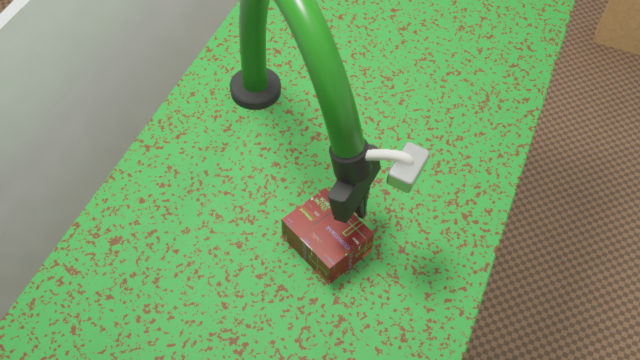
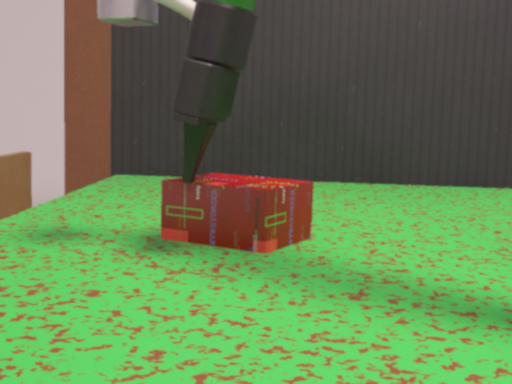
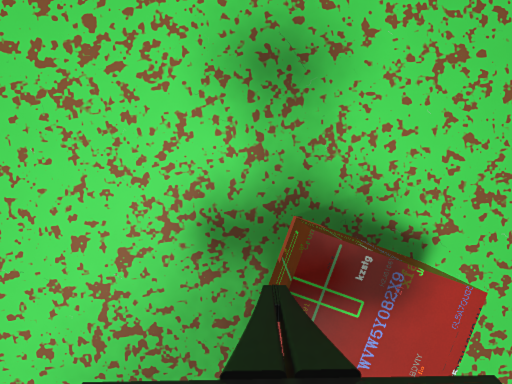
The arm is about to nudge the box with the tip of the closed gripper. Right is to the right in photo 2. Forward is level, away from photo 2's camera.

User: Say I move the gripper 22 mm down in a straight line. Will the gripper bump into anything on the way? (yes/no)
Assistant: yes
